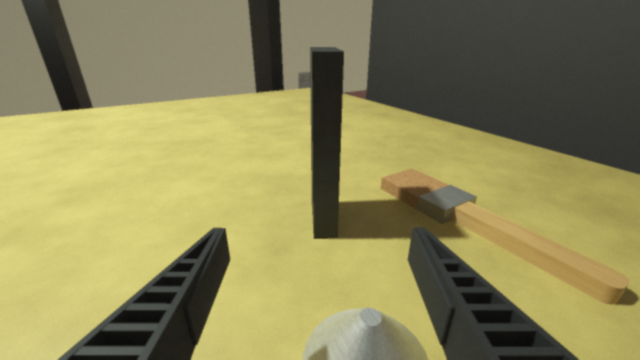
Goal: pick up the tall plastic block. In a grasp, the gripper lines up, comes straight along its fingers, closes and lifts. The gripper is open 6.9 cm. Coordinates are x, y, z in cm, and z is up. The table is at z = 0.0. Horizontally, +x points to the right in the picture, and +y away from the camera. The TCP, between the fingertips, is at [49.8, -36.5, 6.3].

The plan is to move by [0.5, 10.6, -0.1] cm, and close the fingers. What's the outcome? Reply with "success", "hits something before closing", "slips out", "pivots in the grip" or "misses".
success

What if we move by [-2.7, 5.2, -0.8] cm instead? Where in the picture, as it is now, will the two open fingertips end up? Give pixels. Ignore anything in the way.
[205, 196] and [332, 196]

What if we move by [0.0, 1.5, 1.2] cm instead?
[234, 196] and [403, 197]

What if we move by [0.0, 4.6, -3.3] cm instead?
[258, 240] and [380, 240]

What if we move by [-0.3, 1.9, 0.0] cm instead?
[233, 216] and [391, 216]
